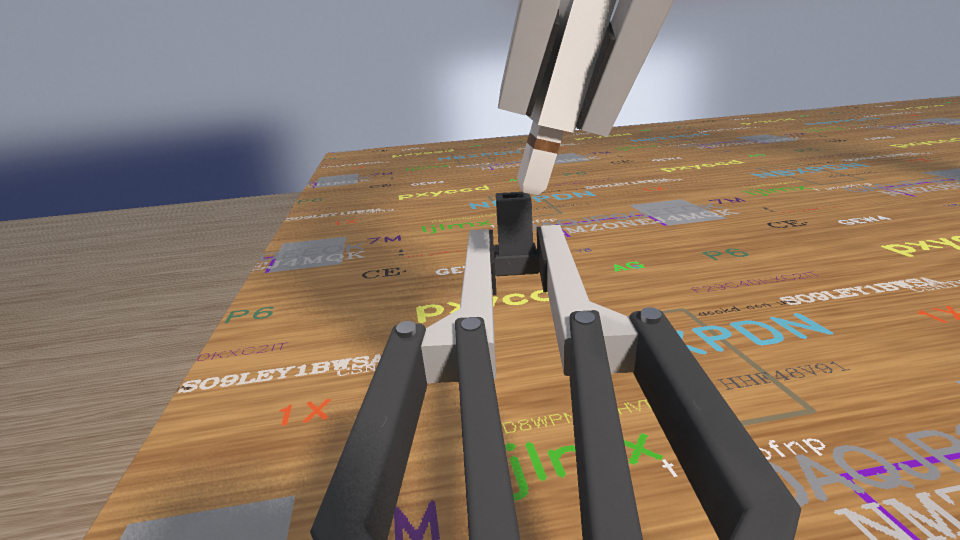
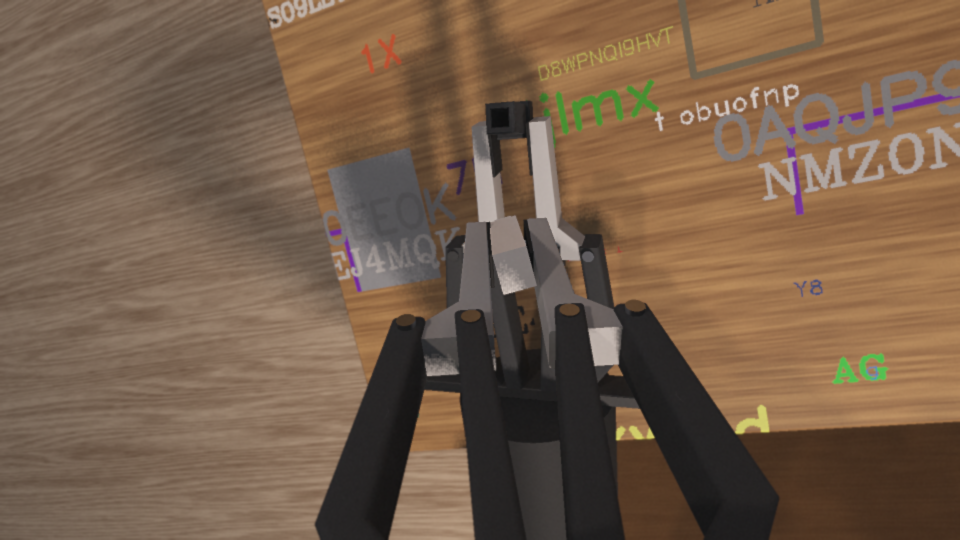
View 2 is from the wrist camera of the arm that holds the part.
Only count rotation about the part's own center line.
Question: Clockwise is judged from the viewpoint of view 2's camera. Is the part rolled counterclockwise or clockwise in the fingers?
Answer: Counterclockwise
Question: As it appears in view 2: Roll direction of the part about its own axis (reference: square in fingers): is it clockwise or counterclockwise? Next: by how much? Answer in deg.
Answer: Counterclockwise, 12°
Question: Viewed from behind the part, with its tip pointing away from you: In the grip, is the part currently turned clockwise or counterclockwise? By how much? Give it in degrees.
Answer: Counterclockwise, 12°
